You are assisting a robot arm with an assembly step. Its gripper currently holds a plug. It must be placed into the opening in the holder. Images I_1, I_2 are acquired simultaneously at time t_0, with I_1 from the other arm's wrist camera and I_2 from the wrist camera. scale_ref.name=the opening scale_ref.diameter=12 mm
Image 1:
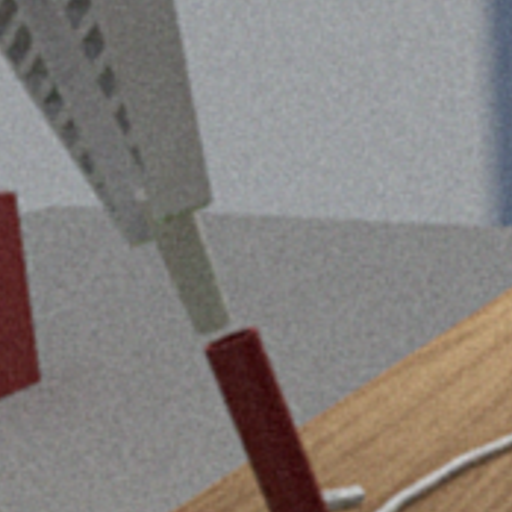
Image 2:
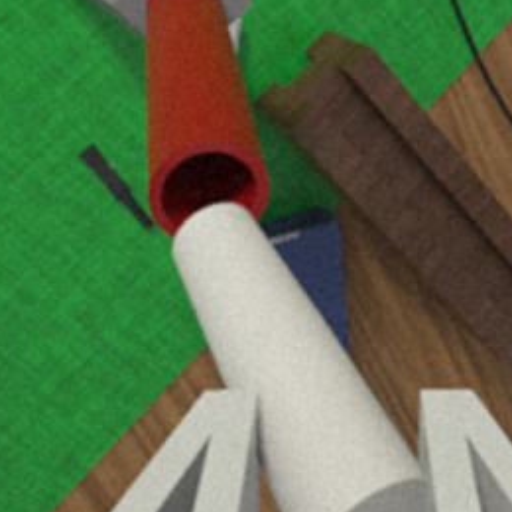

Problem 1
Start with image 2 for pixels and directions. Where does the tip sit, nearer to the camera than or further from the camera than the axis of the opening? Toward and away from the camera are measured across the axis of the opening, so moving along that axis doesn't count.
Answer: further
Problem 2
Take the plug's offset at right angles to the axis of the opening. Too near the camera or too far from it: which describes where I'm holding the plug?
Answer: Too far from it.
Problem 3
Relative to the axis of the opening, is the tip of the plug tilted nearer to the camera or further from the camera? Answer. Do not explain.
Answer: nearer
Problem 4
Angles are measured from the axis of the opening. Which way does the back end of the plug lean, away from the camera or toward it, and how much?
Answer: Away from the camera, 8 degrees.
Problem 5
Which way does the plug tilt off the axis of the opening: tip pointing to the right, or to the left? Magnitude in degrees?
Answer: left, 15°
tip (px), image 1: x=213, y=323
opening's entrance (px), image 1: x=229, y=338
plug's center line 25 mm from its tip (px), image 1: x=179, y=238
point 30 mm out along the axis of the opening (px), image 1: x=186, y=230
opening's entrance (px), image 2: x=209, y=193
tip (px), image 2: x=214, y=238
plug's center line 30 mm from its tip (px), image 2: x=326, y=444
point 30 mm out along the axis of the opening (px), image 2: x=233, y=370
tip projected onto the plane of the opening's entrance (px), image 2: x=210, y=213
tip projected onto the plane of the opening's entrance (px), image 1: x=220, y=343
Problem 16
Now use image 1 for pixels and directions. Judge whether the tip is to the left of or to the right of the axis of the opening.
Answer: left
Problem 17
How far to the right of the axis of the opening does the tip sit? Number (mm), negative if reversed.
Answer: -2.6
